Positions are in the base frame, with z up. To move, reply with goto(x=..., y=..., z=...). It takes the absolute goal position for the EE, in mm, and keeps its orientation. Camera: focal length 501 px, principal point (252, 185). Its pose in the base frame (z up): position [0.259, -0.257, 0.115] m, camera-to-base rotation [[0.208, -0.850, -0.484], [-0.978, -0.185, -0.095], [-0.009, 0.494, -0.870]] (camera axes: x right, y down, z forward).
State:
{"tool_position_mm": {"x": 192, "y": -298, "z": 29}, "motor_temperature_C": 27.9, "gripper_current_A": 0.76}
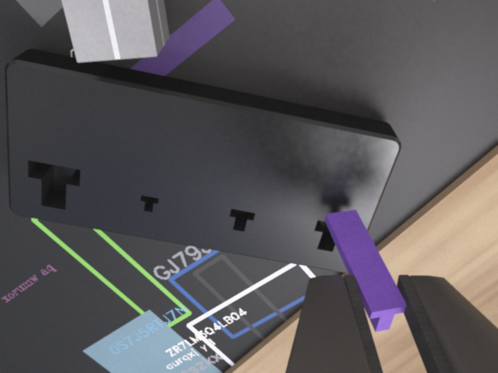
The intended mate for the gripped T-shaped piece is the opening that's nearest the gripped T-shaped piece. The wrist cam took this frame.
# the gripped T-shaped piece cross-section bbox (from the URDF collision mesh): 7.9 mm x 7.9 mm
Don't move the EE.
goto(x=192, y=-298, z=29)
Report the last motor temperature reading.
27.9 C
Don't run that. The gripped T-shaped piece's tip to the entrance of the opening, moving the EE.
goto(x=185, y=-298, z=26)
